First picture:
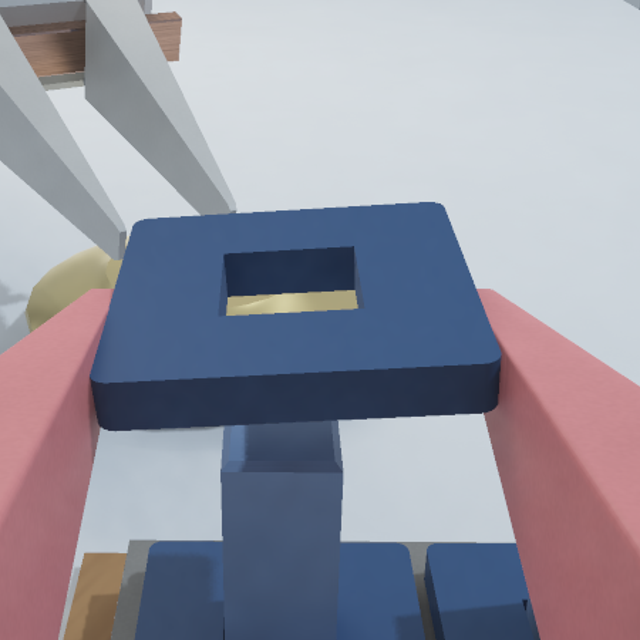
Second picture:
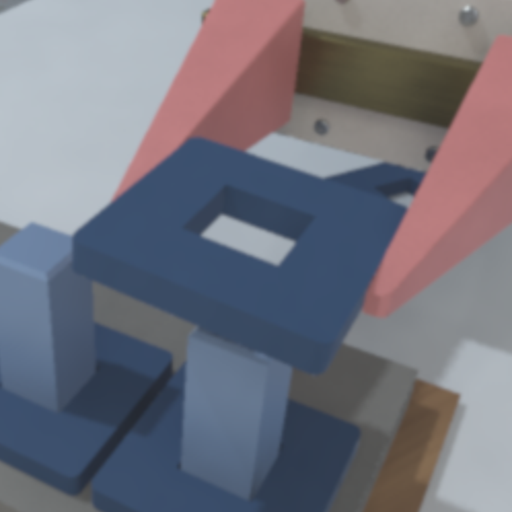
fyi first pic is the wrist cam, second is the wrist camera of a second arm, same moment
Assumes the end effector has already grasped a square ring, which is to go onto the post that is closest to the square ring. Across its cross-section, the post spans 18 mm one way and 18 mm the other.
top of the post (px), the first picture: [281, 431]
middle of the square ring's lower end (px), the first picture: [292, 324]
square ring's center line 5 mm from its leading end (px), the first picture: [290, 294]
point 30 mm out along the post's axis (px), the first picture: [283, 251]
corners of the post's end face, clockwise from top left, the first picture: [232, 403], [329, 404], [335, 460], [229, 460]
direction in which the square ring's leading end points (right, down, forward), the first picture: [0.07, 0.86, 0.50]
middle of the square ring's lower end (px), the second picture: [244, 253]
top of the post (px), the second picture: [245, 321]
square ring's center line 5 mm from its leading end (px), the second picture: [248, 232]
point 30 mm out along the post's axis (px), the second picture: [259, 200]
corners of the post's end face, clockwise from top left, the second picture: [228, 290], [294, 313], [265, 356], [196, 330]
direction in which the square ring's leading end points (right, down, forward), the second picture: [-0.08, 0.80, 0.60]
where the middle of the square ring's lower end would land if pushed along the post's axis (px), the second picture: [237, 322]
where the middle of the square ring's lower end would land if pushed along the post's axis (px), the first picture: [290, 427]
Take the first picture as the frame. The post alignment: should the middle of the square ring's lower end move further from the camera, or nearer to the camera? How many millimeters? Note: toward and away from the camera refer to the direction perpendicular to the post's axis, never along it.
1.1 mm nearer
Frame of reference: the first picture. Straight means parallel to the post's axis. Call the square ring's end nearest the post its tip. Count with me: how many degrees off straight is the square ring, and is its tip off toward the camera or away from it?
2 degrees, away from the camera.
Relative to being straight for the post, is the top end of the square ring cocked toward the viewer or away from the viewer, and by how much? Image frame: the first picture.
Toward the viewer, 2°
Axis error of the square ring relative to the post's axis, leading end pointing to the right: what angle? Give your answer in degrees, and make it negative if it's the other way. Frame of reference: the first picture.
+4
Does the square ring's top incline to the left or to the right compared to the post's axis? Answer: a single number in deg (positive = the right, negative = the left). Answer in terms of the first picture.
-4
